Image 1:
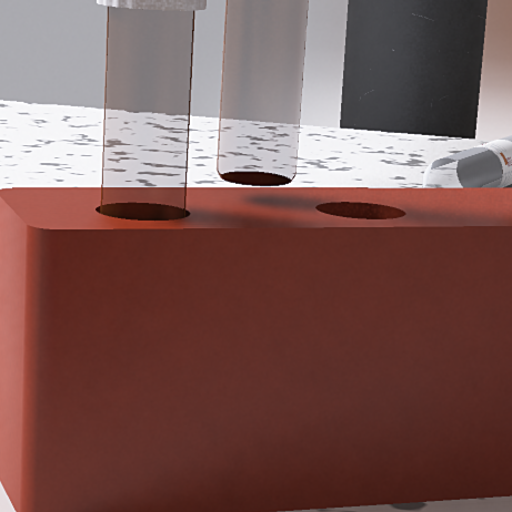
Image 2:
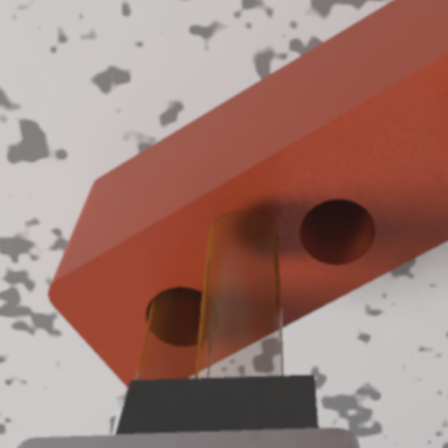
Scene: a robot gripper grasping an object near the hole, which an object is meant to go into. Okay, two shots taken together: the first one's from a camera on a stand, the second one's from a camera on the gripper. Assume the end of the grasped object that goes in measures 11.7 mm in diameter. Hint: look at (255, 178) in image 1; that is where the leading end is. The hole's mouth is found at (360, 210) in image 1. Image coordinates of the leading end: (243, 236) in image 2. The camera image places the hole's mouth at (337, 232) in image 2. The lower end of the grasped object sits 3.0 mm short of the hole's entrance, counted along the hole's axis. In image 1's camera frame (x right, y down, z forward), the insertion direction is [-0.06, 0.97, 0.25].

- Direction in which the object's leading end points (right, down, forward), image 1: [-0.07, 0.95, 0.29]
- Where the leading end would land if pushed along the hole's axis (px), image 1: (254, 198)
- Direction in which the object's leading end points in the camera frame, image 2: [-0.04, -0.48, 0.88]
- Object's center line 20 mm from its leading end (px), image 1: (264, 41)
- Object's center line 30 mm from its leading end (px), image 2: (240, 352)

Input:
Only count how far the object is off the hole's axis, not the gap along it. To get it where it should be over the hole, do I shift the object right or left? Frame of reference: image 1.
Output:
right
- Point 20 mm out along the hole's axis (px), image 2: (346, 297)

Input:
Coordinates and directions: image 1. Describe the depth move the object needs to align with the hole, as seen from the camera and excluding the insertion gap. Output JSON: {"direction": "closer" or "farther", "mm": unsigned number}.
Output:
{"direction": "closer", "mm": 4.2}

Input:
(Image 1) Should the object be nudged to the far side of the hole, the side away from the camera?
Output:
No
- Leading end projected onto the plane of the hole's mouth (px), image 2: (243, 228)
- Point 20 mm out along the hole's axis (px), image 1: (371, 71)

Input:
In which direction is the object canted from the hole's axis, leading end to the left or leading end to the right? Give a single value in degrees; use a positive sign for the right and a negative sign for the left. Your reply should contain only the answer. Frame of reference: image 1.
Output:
-0.5

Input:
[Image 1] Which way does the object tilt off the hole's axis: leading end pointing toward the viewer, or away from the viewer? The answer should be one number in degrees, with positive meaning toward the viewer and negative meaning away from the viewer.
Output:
-2.4

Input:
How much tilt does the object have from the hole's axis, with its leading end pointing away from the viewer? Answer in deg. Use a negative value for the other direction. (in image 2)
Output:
-2.3

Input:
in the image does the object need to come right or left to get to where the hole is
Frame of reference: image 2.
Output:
right

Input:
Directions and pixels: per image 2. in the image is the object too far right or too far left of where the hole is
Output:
too far left
